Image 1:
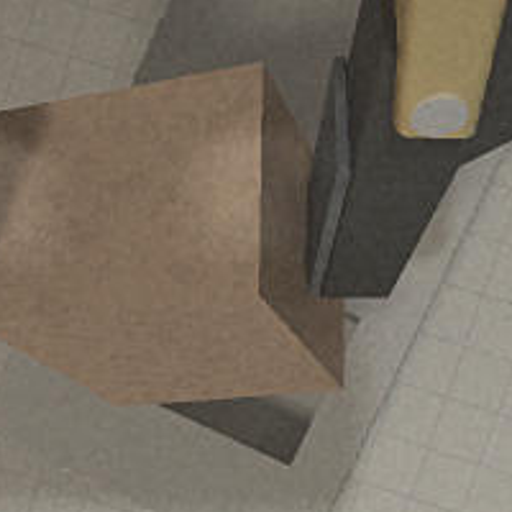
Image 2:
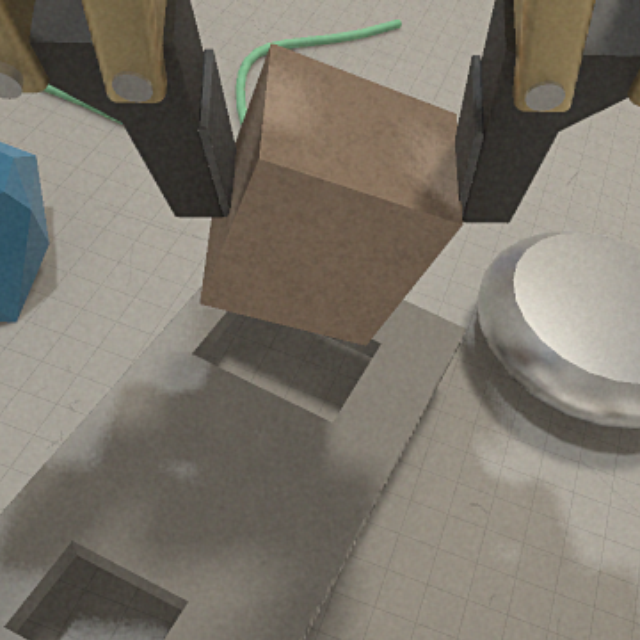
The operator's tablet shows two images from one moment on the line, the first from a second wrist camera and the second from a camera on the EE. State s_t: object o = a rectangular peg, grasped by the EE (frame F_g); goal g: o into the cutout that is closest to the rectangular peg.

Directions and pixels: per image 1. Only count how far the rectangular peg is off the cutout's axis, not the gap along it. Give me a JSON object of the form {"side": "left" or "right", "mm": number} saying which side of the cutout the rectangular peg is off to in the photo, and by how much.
{"side": "right", "mm": 2.1}

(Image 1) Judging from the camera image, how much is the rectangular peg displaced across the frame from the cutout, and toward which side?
2.1 mm toward the right

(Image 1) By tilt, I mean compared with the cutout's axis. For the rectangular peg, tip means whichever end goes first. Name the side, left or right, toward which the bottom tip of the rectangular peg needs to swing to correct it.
left

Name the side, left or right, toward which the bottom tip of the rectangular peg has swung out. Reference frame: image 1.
right

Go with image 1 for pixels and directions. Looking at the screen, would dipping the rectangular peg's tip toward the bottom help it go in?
No

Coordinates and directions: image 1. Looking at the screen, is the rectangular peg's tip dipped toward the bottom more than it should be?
Yes

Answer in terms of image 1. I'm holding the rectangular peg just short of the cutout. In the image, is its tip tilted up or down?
Down

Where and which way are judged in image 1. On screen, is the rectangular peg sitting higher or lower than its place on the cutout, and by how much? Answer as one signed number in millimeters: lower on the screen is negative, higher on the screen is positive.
+1.0 mm

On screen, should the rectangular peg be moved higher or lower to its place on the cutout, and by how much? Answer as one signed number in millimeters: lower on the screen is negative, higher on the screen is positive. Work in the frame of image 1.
-1.0 mm

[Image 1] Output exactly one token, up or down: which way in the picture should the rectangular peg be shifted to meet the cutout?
down

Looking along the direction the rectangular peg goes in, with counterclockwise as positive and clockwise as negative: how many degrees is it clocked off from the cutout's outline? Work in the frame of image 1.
26.0°
